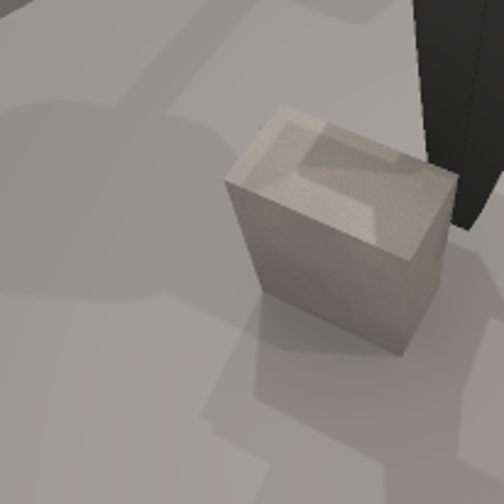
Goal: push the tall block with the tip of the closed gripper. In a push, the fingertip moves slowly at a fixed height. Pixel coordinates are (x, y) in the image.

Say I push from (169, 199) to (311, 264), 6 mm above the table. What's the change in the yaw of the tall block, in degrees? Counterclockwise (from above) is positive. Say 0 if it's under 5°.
0
